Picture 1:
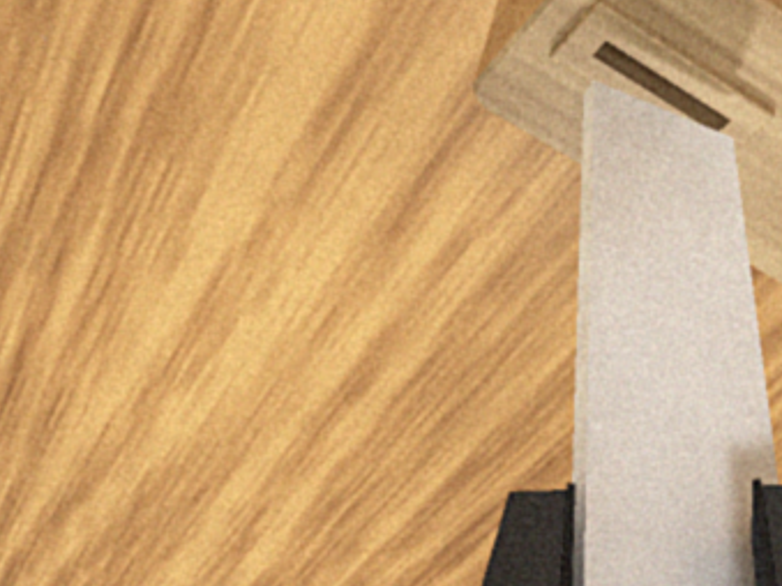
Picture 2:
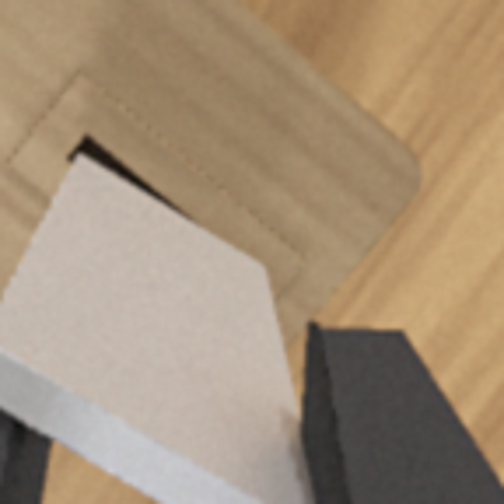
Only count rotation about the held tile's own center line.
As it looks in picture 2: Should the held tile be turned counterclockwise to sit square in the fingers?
Yes

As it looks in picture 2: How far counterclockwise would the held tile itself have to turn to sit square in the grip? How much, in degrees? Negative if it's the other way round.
30
